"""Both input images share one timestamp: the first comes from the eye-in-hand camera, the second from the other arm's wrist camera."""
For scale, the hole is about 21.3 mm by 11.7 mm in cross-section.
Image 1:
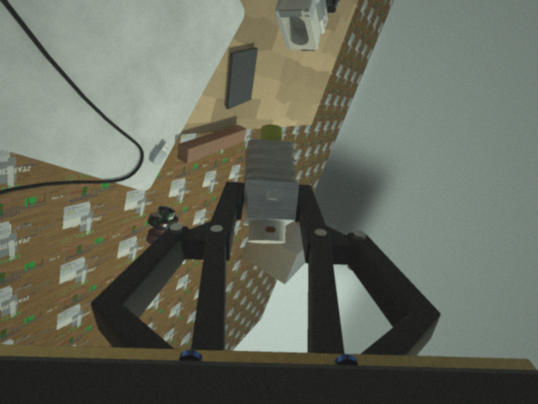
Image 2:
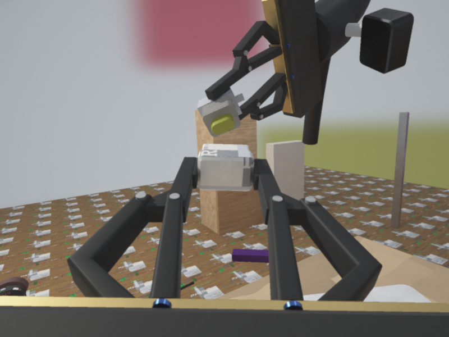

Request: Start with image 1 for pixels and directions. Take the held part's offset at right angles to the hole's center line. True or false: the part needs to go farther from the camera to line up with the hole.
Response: False
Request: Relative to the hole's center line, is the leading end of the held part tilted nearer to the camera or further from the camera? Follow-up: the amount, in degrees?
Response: nearer, 1 degree
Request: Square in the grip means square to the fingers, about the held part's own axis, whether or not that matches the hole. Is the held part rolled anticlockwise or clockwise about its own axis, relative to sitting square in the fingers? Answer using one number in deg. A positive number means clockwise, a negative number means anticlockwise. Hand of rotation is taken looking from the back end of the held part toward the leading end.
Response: 6
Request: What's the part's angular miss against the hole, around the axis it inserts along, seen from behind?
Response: 26 degrees clockwise
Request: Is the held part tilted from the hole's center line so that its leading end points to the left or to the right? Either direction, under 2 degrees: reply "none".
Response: left
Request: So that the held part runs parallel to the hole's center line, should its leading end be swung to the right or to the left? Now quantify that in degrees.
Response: right, 13 degrees
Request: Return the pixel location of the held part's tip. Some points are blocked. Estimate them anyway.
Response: (270, 132)
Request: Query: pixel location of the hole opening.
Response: (297, 31)
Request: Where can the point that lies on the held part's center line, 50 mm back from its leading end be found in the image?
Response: (266, 227)
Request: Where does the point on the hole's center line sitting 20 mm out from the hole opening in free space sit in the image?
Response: (288, 61)
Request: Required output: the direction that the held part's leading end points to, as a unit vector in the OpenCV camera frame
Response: [0.03, -0.98, 0.18]
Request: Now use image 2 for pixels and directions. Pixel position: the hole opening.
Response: (225, 157)
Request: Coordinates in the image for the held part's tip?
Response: (223, 127)
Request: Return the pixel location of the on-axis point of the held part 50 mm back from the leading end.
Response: (218, 102)
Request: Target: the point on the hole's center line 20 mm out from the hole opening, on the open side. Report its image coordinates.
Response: (225, 146)
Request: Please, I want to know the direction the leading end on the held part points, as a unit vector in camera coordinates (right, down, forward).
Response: [0.10, 0.62, -0.78]
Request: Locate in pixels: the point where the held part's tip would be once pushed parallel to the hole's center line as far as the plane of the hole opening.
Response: (222, 158)
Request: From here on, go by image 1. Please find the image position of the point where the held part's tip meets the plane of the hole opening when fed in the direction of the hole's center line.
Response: (297, 33)
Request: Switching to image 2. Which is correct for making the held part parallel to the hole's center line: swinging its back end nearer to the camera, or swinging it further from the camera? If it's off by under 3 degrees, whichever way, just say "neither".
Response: further
